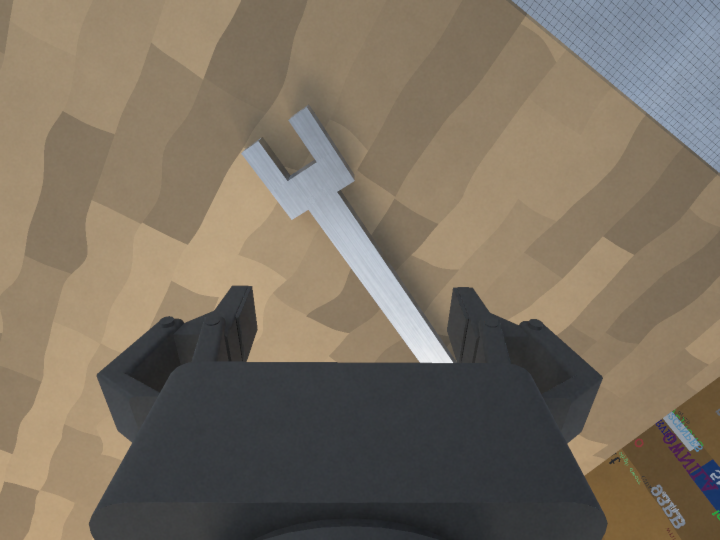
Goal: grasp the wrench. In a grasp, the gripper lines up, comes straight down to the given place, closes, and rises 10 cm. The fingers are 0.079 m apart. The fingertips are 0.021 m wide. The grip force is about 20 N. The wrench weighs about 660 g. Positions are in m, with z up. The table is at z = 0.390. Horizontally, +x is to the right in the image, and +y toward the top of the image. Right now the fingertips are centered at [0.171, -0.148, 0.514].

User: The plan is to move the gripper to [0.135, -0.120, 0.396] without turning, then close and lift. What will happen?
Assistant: It swings in the fingers, since they grip too far from its center of mass.

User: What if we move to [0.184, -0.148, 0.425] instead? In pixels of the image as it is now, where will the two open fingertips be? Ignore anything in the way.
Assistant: [309, 223] and [441, 224]

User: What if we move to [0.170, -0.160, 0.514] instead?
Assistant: [257, 332] and [445, 333]

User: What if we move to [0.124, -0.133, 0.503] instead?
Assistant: [140, 264] and [333, 265]

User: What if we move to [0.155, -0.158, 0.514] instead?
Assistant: [220, 329] and [409, 330]

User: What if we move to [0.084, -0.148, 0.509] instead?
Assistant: [47, 302] and [239, 303]

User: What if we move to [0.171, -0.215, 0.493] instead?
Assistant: [279, 392] and [428, 393]

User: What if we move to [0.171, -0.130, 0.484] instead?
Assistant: [264, 238] and [440, 239]

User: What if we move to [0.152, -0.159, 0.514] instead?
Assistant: [213, 330] and [402, 331]
